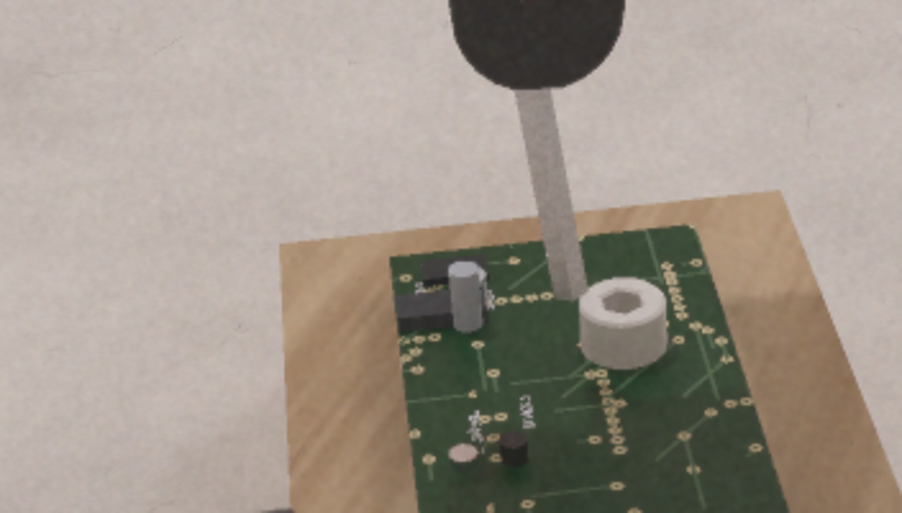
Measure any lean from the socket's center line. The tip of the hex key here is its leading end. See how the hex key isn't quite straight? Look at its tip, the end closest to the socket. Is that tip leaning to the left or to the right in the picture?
Right

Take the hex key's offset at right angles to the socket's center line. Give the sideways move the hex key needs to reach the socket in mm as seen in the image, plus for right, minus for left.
+5.8 mm

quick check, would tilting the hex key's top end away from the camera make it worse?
yes

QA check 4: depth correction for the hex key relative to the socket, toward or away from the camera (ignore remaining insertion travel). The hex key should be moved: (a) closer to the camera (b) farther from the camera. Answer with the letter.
b

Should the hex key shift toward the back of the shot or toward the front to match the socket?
Toward the back

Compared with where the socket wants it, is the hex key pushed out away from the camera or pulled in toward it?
Pulled in
